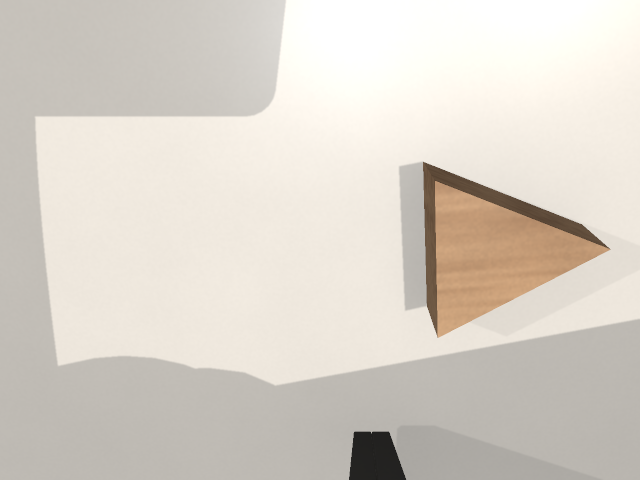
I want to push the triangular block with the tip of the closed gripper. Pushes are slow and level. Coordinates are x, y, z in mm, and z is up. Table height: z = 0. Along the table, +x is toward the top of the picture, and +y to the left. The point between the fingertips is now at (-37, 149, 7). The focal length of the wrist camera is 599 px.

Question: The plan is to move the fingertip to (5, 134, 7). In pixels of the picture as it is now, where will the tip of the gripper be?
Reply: (456, 280)

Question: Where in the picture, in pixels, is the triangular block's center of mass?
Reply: (485, 245)

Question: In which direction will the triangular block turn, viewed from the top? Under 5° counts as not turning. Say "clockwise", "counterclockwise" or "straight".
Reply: clockwise
